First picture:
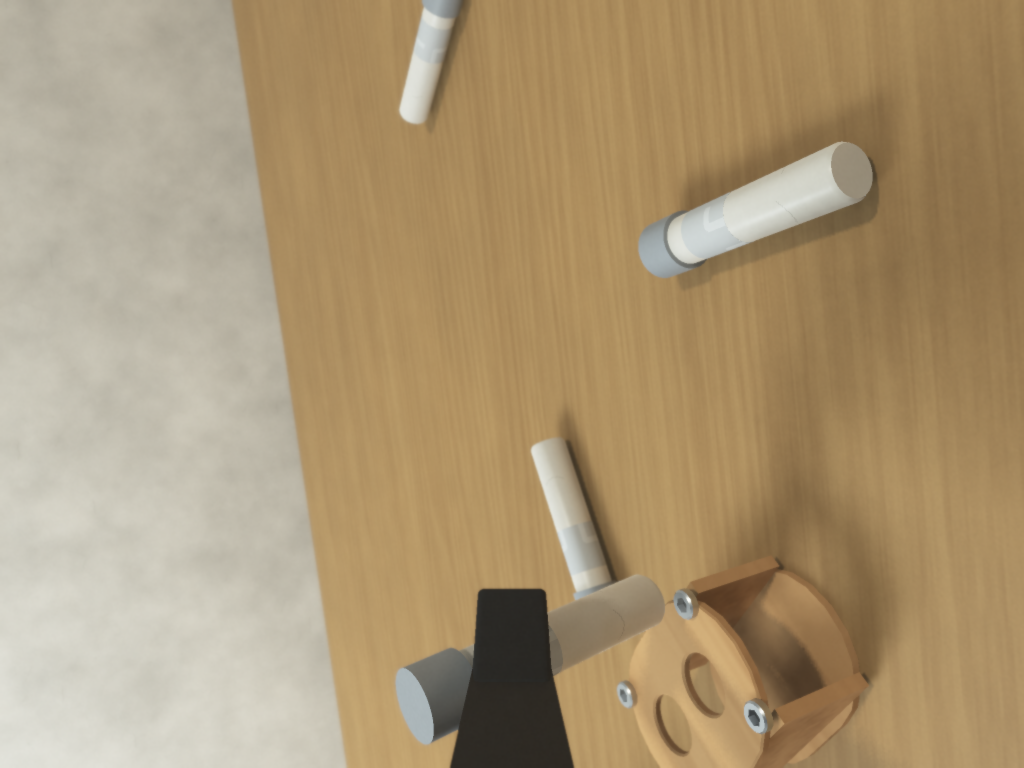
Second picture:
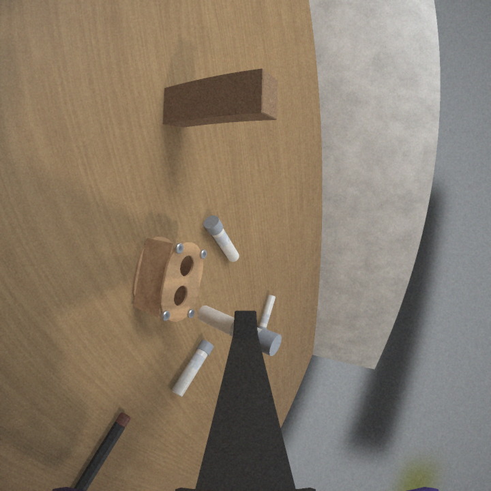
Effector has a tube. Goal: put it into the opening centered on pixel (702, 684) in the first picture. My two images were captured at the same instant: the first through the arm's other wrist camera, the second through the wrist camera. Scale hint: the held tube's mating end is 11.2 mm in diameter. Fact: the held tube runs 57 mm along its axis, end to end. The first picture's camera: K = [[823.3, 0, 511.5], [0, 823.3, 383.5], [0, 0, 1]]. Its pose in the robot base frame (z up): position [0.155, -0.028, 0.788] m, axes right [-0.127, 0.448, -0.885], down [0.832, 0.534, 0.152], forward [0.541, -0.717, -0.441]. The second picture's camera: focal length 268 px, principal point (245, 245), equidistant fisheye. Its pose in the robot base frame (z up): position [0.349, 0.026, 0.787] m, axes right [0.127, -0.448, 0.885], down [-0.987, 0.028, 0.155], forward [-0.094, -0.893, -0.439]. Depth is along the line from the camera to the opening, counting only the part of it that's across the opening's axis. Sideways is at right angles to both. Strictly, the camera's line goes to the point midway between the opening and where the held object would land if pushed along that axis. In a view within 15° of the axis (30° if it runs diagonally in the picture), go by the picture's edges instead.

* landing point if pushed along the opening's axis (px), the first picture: (673, 590)
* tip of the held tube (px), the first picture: (647, 598)
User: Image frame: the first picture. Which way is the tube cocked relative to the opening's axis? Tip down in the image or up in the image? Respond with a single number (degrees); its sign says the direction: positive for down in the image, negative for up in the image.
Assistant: -5
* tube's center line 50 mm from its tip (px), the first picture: (446, 691)
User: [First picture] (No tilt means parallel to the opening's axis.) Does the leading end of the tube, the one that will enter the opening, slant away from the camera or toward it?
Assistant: away
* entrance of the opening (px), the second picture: (181, 296)
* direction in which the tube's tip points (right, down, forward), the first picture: [0.81, -0.19, 0.55]
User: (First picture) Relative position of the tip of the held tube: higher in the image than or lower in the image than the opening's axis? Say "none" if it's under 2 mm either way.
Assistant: higher
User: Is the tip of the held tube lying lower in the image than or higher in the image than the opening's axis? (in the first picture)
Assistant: higher
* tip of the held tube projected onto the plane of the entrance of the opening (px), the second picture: (194, 309)
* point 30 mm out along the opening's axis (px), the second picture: (221, 309)
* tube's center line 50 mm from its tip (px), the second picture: (265, 341)
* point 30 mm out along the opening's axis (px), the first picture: (582, 732)
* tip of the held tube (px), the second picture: (202, 312)
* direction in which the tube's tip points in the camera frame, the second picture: [-0.81, -0.20, 0.55]
